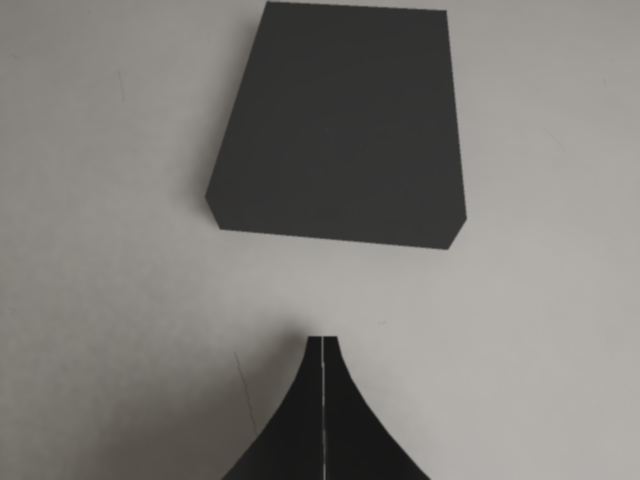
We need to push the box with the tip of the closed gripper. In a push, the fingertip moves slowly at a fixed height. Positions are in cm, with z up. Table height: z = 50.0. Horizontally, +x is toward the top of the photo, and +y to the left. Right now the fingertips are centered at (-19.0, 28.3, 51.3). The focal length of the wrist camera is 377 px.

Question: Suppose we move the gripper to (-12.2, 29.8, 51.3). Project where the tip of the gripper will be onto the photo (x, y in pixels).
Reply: (287, 192)

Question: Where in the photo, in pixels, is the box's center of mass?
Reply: (344, 108)

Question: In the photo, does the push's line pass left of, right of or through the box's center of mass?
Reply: Left of it

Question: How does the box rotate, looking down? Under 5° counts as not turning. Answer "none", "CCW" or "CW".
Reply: CW
